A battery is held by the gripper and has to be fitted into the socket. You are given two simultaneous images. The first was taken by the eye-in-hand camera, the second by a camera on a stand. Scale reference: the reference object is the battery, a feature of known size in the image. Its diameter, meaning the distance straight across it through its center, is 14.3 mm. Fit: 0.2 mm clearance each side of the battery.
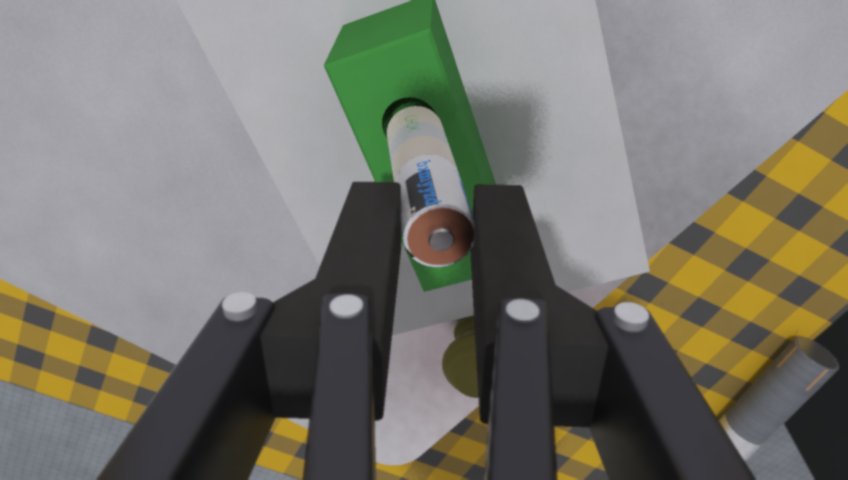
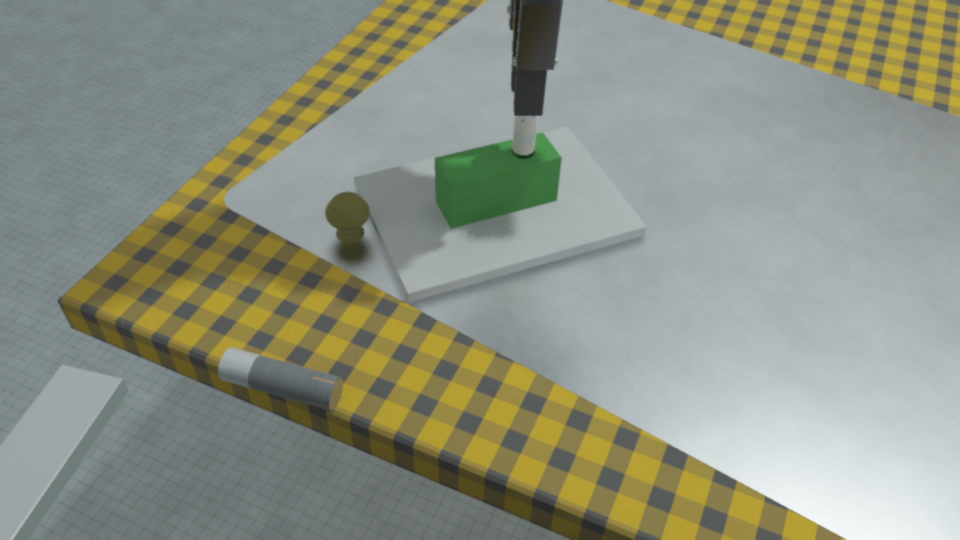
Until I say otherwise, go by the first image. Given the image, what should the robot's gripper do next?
Swing the battery's rear end 8 degrees left, pivoting on its tip. Move the battery 1.5 mm left. Then push it straight in.
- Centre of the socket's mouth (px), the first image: (409, 124)
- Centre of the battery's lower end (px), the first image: (414, 132)
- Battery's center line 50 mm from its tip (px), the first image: (440, 237)
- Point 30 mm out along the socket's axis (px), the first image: (403, 178)
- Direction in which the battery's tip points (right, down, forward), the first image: [-0.11, -0.54, 0.83]
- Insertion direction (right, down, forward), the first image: [0.03, -0.55, 0.83]
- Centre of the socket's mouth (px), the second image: (522, 151)
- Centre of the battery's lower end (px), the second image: (523, 147)
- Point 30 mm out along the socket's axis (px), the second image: (525, 112)
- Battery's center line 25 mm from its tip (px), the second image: (526, 118)
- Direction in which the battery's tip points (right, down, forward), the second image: [-0.04, 0.59, 0.81]
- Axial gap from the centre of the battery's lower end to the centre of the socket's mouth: 4.8 mm
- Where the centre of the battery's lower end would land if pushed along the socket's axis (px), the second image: (522, 153)
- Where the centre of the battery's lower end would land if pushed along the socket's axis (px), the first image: (415, 124)

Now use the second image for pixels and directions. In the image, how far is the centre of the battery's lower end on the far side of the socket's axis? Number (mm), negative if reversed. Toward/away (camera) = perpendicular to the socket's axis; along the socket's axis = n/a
-1.5
